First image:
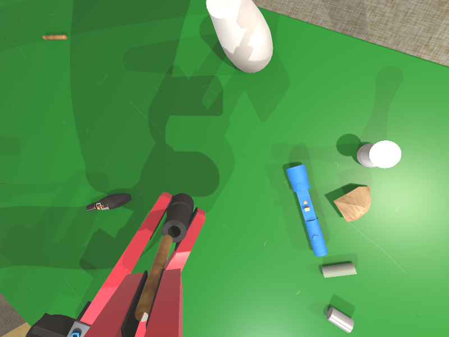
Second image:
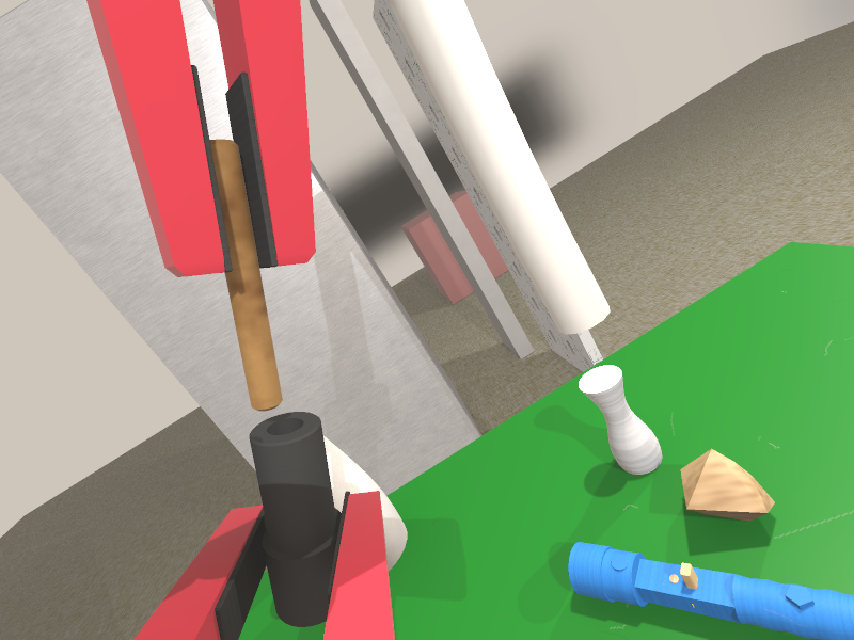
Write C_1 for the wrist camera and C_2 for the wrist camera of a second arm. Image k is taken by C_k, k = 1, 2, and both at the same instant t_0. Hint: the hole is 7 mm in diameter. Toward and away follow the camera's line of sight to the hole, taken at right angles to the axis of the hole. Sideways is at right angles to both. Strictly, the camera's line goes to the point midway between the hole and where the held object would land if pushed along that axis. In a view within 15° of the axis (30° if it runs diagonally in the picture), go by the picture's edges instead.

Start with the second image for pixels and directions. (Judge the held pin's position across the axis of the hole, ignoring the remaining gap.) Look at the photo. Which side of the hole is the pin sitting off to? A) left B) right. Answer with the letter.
A
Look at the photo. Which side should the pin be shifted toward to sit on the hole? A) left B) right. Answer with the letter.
B
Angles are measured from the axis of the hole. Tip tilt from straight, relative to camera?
2° away from the camera.
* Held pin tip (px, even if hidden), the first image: (167, 238)
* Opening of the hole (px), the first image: (174, 231)
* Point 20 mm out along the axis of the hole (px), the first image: (167, 252)
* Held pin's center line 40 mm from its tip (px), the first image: (147, 300)
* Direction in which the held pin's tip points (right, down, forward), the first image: [-0.06, -0.26, 0.96]
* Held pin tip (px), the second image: (267, 405)
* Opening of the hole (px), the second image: (285, 426)
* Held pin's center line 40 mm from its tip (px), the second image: (226, 184)
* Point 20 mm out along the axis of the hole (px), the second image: (267, 328)
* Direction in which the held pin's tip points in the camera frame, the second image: [0.07, 0.96, 0.28]
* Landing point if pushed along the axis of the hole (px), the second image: (272, 432)
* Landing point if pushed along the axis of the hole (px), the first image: (169, 233)
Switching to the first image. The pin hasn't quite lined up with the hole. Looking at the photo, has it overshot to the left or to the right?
It has overshot to the left.
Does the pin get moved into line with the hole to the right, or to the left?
right
